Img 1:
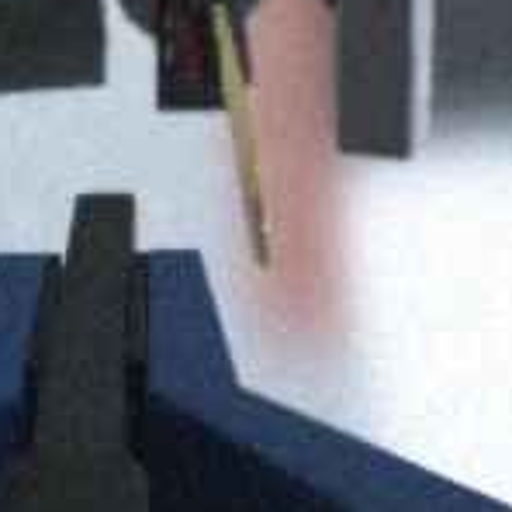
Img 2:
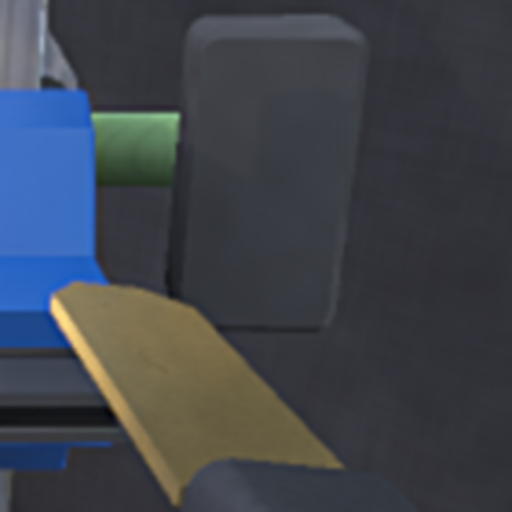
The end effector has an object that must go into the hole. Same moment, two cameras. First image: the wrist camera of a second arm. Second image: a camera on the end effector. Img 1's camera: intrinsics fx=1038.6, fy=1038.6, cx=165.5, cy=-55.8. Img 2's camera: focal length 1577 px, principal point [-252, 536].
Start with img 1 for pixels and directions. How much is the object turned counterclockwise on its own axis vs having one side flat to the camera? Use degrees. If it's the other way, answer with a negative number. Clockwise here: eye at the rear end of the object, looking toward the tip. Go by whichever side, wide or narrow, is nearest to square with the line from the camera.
4
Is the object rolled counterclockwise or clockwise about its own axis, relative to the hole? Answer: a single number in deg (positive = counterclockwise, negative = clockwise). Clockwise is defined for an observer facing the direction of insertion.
-6
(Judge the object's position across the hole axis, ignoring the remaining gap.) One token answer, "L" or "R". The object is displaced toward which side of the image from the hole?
R
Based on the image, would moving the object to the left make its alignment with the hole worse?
No
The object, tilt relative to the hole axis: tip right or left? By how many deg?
0°
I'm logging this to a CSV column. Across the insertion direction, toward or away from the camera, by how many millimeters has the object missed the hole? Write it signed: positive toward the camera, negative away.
4.4
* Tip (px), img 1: [261, 232]
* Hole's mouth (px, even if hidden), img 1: [108, 283]
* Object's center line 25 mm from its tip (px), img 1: [241, 137]
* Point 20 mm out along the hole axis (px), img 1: [116, 196]
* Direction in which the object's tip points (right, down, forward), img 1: [0.00, 0.19, -0.98]
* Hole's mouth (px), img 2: [50, 418]
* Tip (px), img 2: [106, 288]
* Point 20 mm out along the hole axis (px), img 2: [85, 485]
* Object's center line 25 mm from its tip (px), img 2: [161, 358]
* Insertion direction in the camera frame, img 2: [0.00, -0.41, 0.91]
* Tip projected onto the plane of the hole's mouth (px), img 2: [106, 288]
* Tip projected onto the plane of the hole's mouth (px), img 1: [261, 233]
